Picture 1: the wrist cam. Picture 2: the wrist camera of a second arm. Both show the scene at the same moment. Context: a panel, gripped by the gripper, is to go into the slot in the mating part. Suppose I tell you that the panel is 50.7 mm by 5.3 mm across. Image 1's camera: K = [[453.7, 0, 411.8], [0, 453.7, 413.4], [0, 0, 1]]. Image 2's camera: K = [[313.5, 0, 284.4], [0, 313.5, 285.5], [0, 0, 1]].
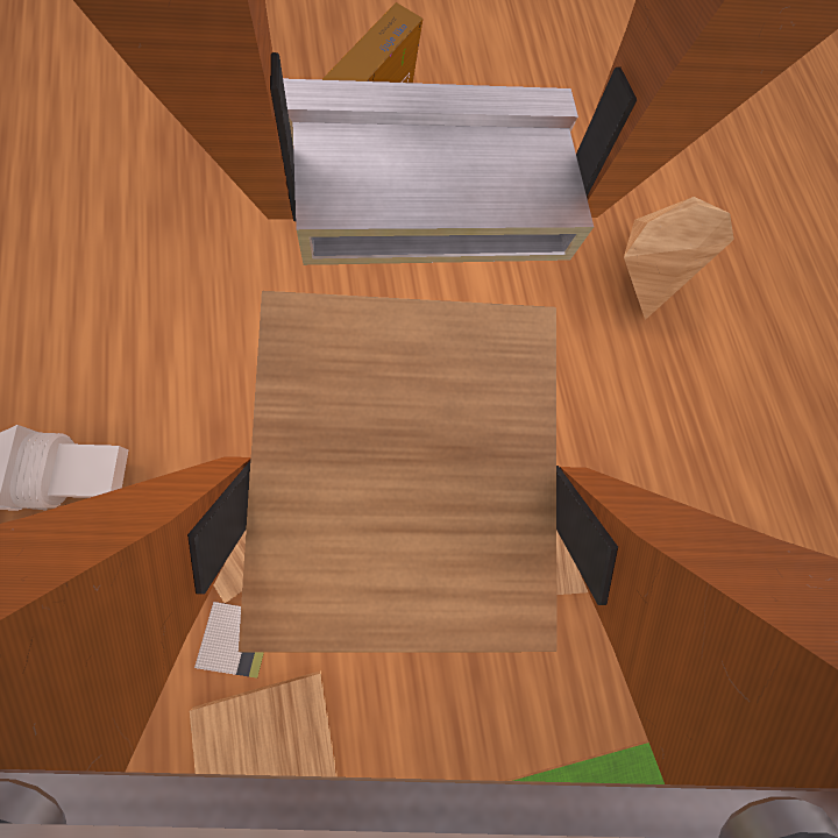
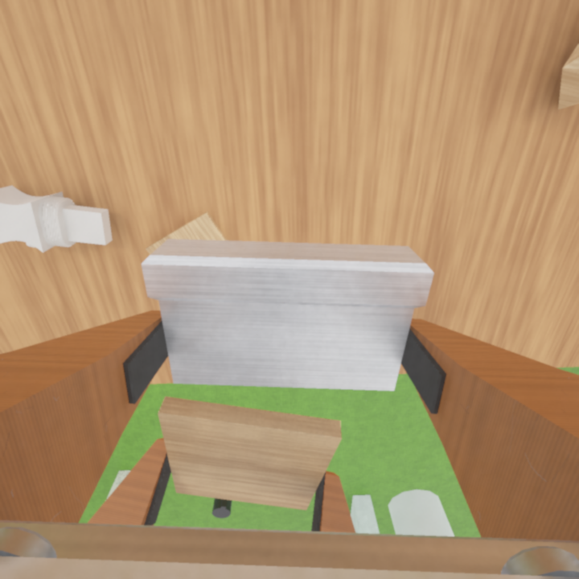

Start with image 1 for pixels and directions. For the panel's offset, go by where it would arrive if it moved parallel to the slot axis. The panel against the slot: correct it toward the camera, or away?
away
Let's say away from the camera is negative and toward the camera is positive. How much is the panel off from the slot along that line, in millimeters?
+4.6 mm
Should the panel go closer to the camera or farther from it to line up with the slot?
Farther
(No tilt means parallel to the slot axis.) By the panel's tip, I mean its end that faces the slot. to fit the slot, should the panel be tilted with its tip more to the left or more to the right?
left
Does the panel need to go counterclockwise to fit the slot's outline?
No
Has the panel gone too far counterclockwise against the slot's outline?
Yes
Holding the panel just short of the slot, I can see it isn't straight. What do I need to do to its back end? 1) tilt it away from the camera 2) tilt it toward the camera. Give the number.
2
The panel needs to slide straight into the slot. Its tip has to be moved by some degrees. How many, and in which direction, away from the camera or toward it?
10 degrees, away from the camera.
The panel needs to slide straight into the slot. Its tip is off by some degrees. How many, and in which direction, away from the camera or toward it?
10 degrees, toward the camera.
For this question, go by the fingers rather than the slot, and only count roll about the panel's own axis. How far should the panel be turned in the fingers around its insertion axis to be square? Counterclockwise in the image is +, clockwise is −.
4°
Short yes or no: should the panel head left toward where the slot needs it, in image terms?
No
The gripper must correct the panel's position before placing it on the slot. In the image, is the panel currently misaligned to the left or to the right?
To the left
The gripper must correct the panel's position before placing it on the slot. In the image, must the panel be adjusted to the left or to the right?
To the right
